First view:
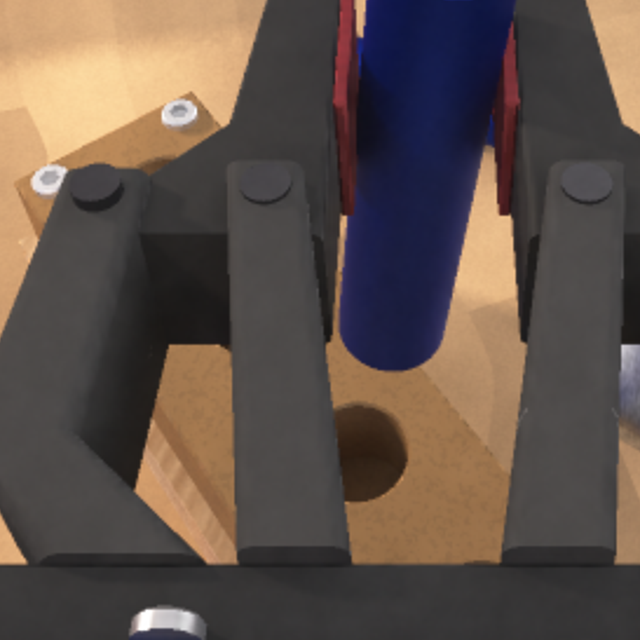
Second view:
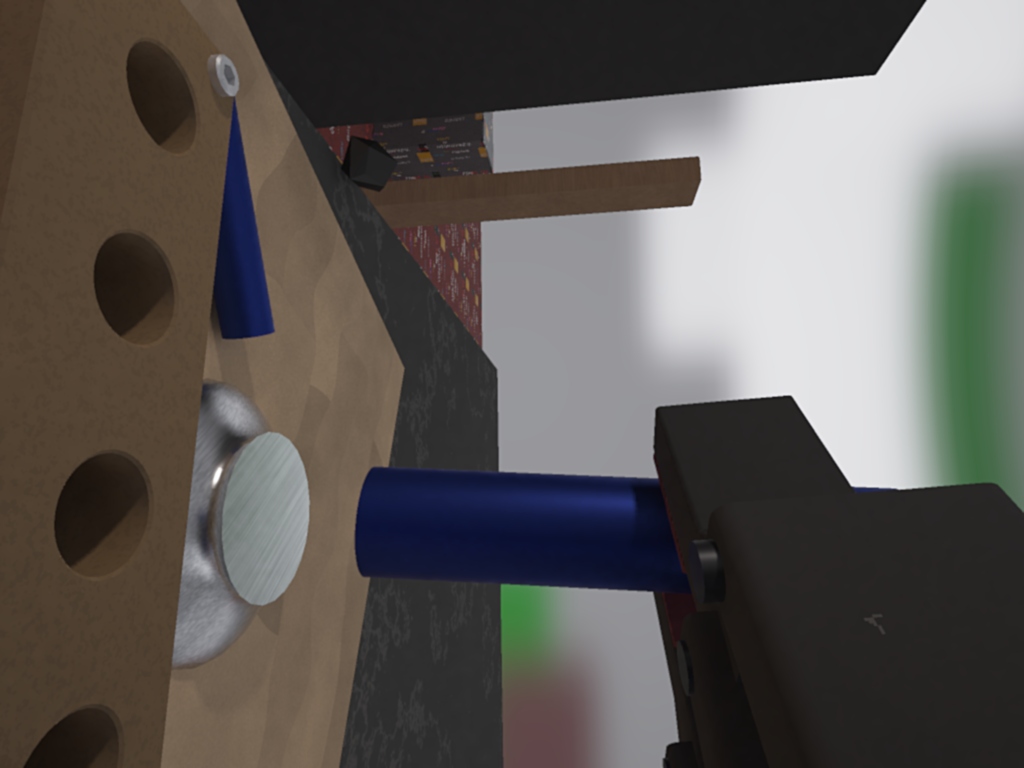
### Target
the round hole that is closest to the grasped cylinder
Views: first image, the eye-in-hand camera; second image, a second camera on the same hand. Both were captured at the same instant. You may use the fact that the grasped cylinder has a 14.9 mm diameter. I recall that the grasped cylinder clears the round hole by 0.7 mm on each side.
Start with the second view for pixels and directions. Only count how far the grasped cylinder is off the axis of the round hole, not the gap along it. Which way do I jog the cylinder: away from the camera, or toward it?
toward

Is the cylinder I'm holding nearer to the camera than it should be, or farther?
It's farther than it should be.

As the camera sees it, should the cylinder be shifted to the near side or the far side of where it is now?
the near side

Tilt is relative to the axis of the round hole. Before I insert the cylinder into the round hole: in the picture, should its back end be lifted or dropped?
Lifted

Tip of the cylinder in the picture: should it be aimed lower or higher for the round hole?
lower

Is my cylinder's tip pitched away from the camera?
No.

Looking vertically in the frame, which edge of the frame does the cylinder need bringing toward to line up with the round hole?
The top edge
